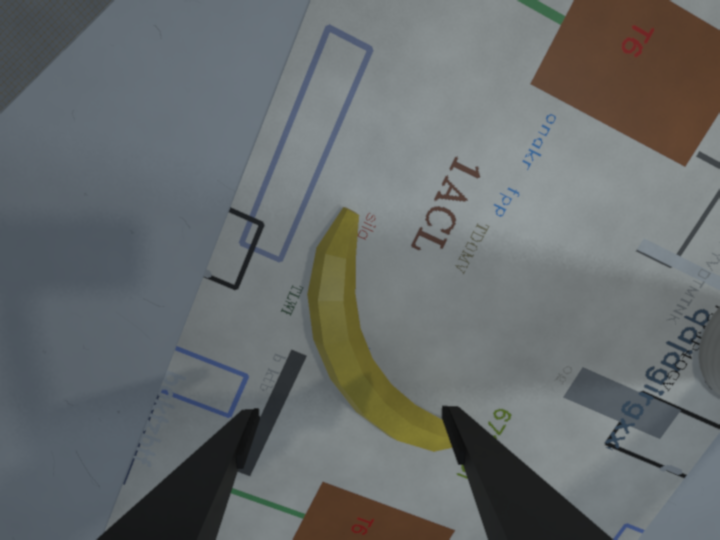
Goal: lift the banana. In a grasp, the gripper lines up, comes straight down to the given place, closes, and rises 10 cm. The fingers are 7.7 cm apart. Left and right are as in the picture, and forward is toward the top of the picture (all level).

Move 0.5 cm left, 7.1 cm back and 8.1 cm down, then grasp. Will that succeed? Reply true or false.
false
